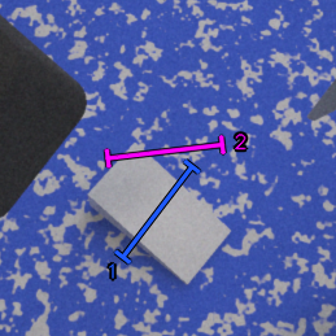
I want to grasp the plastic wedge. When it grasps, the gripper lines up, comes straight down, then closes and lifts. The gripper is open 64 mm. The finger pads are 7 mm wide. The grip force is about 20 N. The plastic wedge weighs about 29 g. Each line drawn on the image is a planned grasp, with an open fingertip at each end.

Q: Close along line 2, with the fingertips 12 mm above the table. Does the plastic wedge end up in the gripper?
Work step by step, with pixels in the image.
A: Open fingertips: (107, 158) and (222, 144)
Way in: clear.
The fingers overlap it by 8 mm from their tips.
They meet a corner or a slope.
That's too steep for friction to hold.
Answer: No.
